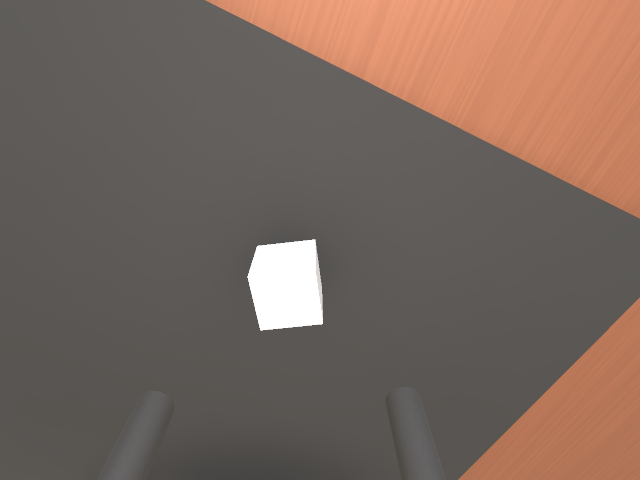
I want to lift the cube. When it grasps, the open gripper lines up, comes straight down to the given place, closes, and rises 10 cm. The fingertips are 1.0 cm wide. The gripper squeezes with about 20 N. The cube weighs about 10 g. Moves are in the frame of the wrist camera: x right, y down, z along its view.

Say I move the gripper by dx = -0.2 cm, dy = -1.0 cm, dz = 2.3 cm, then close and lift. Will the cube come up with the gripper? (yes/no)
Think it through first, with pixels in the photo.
Open fingertips: [198, 338] and [366, 336]
Their height above the table: 3.4 cm
Way in: clear.
Between the pads: nothing. They close 1.1 cm short of it.
Answer: no
